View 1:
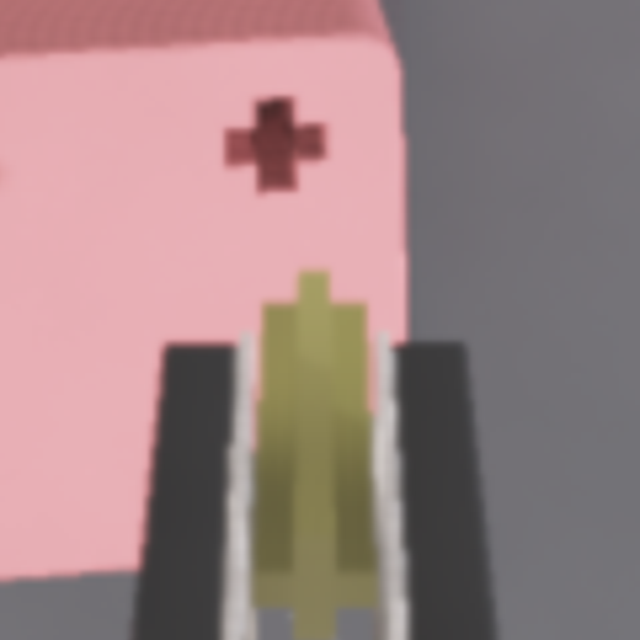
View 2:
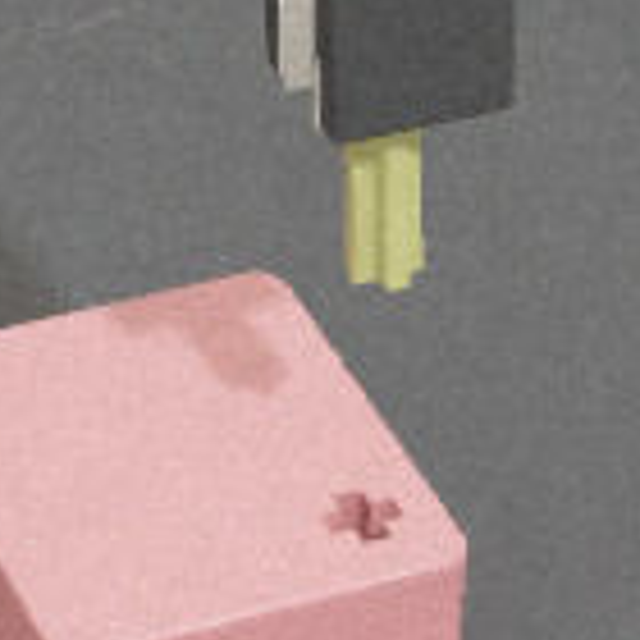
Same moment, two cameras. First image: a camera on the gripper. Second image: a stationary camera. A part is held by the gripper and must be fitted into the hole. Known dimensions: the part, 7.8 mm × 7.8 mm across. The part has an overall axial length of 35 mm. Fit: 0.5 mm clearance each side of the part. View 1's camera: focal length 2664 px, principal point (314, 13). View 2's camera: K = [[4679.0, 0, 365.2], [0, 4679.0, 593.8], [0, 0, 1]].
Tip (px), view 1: (314, 317)
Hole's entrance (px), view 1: (276, 145)
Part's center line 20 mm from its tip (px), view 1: (314, 461)
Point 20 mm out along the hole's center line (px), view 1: (297, 244)
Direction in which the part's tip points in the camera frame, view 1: [0.00, -0.38, 0.93]
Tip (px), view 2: (384, 271)
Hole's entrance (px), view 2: (362, 516)
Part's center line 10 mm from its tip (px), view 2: (382, 192)
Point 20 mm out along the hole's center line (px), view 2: (370, 377)
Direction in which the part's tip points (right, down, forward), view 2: [0.02, 0.81, 0.59]
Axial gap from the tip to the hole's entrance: 34.4 mm
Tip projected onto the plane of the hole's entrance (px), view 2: (369, 514)
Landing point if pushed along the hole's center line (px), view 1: (276, 135)
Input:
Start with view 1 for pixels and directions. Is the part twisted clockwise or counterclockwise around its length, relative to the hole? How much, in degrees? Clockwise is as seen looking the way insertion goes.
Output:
2° clockwise
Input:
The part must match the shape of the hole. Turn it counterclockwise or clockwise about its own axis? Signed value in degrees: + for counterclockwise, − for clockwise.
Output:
2
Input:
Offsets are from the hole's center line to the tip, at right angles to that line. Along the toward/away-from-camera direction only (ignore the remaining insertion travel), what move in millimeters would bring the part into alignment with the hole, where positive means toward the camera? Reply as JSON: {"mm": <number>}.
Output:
{"mm": -0.9}
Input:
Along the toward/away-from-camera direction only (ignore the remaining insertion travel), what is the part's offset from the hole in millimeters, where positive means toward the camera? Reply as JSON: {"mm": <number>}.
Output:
{"mm": 0.9}
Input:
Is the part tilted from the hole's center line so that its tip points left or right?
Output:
Right
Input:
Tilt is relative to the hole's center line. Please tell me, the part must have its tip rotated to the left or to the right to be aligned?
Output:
To the left.
